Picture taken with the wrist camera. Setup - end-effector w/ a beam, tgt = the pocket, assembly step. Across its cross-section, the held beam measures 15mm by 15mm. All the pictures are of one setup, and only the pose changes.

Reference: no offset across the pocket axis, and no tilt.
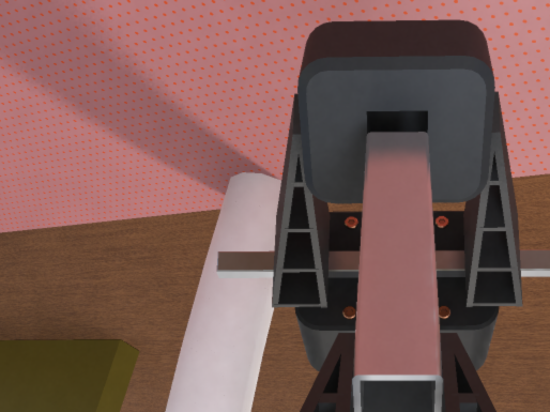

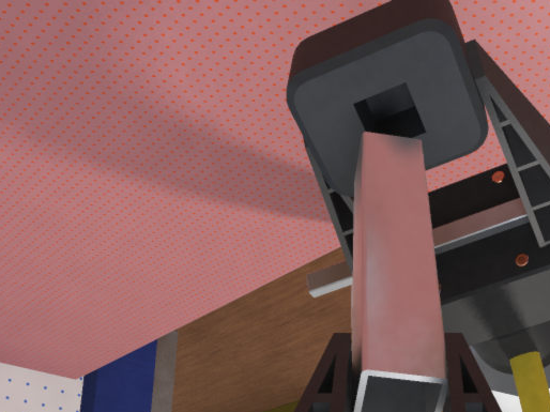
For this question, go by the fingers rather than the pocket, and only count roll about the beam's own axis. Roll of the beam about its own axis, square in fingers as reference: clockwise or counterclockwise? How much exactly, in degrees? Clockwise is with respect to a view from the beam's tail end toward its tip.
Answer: Clockwise, 10°

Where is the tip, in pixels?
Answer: (387, 163)

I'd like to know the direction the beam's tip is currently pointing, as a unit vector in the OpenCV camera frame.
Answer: [-0.01, -0.65, 0.76]

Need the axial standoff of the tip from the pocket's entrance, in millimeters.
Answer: 29.6 mm
